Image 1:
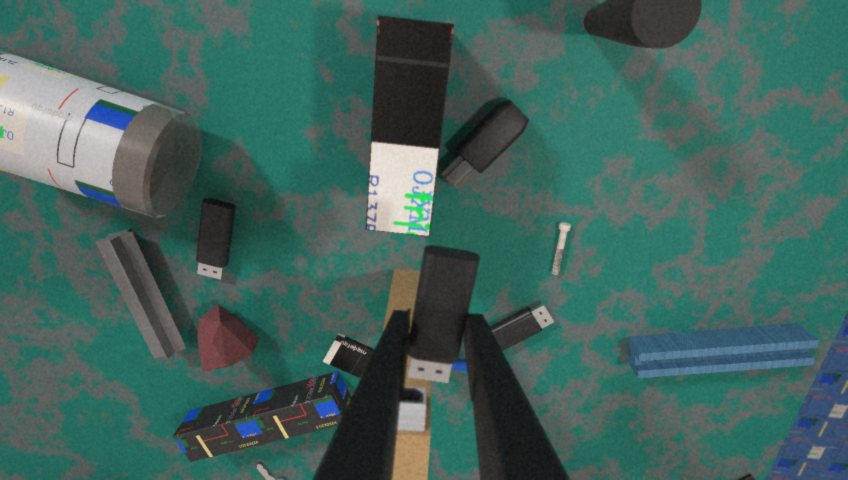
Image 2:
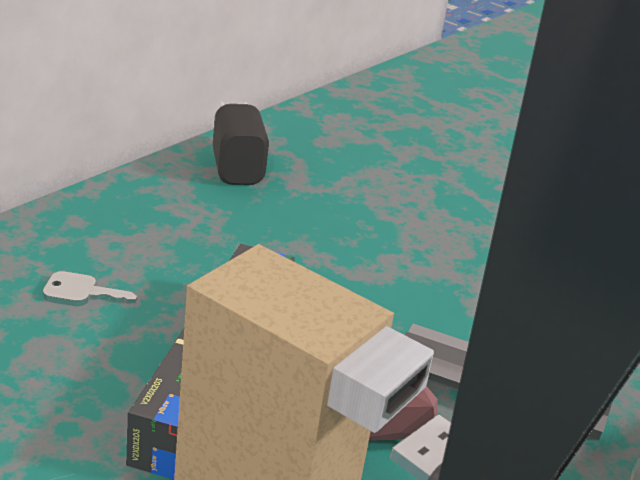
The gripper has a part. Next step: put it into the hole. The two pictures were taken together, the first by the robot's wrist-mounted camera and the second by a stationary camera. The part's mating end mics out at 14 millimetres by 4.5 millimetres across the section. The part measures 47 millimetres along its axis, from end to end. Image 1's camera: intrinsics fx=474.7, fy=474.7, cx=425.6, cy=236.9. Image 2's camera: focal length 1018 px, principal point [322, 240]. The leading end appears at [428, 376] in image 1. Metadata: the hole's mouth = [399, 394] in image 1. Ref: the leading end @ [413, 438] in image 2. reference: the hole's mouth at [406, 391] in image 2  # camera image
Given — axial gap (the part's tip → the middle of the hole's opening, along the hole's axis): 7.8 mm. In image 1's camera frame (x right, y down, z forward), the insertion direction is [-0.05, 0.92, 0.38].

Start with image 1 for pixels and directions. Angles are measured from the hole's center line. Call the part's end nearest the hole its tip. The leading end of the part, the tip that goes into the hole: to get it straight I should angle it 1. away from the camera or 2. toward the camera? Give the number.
1

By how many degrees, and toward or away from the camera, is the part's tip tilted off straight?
2.4 degrees, toward the camera.

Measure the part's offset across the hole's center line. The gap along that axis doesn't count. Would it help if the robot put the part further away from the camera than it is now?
No

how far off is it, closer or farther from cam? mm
farther, 0.7 mm

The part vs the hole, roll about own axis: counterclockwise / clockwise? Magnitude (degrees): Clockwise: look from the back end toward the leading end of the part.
Clockwise, 0.1°

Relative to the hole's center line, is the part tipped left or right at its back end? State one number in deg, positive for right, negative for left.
+6.2

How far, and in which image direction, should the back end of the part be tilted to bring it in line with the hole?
6.2° to the left
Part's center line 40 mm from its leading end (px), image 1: [447, 274]
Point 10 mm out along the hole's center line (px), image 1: [400, 371]
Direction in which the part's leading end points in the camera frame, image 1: [-0.16, 0.93, 0.34]
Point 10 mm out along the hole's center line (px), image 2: [450, 415]
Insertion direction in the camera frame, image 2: [-0.80, -0.39, 0.45]
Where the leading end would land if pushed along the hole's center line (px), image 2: [378, 419]
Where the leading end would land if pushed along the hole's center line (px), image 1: [427, 394]
